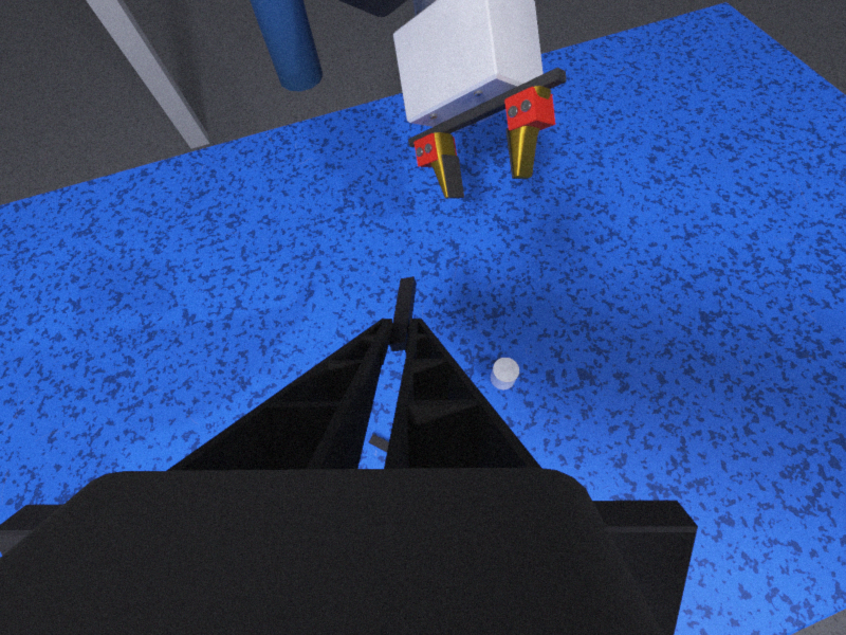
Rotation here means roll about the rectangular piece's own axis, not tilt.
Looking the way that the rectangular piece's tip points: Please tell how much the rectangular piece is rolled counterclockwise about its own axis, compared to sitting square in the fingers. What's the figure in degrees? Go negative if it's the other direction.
13

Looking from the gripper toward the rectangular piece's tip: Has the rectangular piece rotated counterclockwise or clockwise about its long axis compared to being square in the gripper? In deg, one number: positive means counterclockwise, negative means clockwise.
13
